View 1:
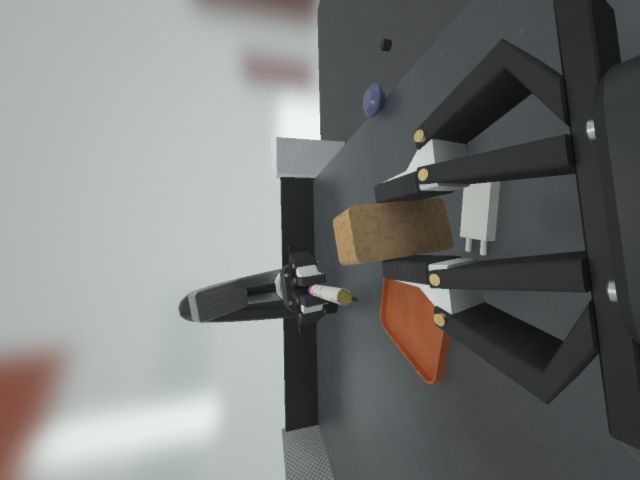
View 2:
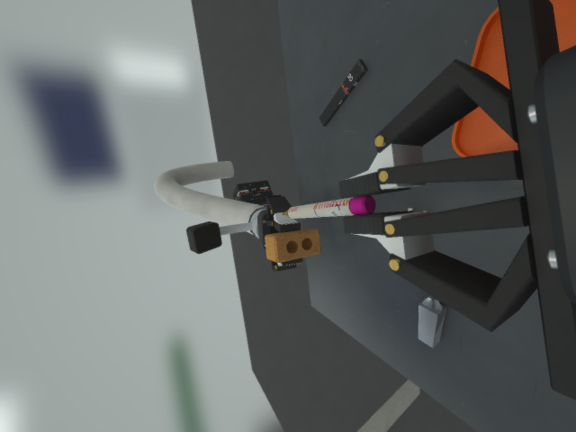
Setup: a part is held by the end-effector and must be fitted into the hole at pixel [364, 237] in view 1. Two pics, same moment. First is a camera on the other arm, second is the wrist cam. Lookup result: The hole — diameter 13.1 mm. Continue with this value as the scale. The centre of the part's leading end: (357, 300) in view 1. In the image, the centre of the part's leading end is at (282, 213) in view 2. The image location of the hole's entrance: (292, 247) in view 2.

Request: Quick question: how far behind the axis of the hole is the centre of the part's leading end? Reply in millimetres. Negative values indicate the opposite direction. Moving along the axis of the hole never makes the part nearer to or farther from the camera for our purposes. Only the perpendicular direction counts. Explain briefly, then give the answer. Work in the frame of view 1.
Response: View 1: leading end at (357, 300), hole at (364, 237)
View 2: leading end at (282, 213), hole at (292, 247)
Let g be the gap along the axis, d the offset away from view 1's camera, and s the offset downward in view 1
s ≈ 35.3 mm
In view 1 it looks 15.7 mm out along the axis: 0.45 g - 0.86 d + 0.25 s = 15.7
In view 2 it looks -15.1 mm out along the axis: 0.48 g + 0.8 d - 0.37 s = -15.1
Solving: g = 4.8 mm, d = -5.5 mm
So: -5.5
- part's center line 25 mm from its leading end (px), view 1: (342, 296)
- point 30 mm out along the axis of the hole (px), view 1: (346, 243)
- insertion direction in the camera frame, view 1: [0.27, -0.17, -0.95]
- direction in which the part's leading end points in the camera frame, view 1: [0.27, -0.18, -0.95]
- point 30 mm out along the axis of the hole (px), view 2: (308, 250)
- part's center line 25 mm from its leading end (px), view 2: (295, 212)
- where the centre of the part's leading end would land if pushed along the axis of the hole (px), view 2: (280, 214)
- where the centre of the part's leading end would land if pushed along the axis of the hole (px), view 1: (361, 301)
